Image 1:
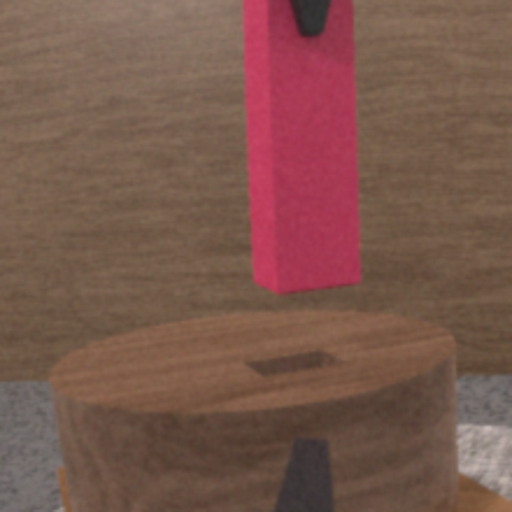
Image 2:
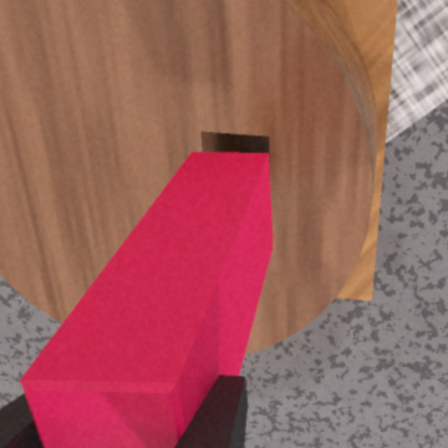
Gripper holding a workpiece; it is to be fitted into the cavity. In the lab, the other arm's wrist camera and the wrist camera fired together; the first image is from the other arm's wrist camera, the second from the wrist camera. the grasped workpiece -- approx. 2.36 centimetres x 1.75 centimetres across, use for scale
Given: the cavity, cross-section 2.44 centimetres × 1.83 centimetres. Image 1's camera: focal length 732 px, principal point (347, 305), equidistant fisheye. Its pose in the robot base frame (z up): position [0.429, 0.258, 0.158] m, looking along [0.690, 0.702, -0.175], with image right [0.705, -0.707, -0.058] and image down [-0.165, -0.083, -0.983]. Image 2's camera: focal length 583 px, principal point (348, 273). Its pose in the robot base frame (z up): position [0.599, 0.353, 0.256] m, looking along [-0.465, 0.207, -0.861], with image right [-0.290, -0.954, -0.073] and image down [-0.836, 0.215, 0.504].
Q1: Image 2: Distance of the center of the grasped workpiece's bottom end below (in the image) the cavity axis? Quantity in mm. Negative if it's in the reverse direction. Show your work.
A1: Tip at (234, 199), cavity at (236, 177)
Gap along the axis ≈ 22.1 mm
Pushed straight in, it lands at (254, 167)
Its miss has a component of 10.7 px toward the top of the picture
Scale that way ≈ 3.5 px/mm
Offset = 10.7 / 3.5 = 3.1 mm
=> -3.1

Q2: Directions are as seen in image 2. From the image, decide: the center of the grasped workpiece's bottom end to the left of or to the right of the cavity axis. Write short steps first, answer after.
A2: Tip at (234, 199), cavity at (236, 177)
Gap along the axis ≈ 22.1 mm
Pushed straight in, it lands at (254, 167)
Its miss has a component of 18.6 px right
Scale that way ≈ 3.62 px/mm
Offset = 18.6 / 3.62 = 5.1 mm
=> Right

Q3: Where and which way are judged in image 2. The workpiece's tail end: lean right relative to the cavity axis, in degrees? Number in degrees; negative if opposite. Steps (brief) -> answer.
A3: Tip at (234, 199)
50 mm back along its center line: (180, 318)
If it were straight, that would be at (161, 318)
The difference has a component of 18.5 px right
At about 5.95 px/mm, that's 18.5 / 5.95 = 3.1 mm
Its tail end leans asin(3.1 / 50) = 4° that way, so its tip points left
=> +4

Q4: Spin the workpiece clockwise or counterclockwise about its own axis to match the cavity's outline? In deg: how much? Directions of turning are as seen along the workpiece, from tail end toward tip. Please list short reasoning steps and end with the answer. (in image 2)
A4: Across its tip, its midline runs from (201, 198) to (268, 200)
Matched to the cavity, that would run from (201, 197) to (268, 201)
So it's rolled about 2° counterclockwise
=> Clockwise, 2°
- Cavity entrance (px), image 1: (294, 362)
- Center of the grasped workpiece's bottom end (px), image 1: (306, 284)
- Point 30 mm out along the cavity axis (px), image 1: (286, 255)
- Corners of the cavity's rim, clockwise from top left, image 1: (242, 362), (321, 350), (347, 362), (263, 377)
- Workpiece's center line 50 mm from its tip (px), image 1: (299, 96)
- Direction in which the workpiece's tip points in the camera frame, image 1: [0.03, 0.97, 0.23]
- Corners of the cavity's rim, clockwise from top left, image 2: (200, 131), (269, 136), (270, 220), (207, 215)
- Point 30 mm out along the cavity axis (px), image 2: (205, 224)
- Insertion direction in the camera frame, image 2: [0.07, -0.50, 0.86]
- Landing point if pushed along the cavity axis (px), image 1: (312, 364)
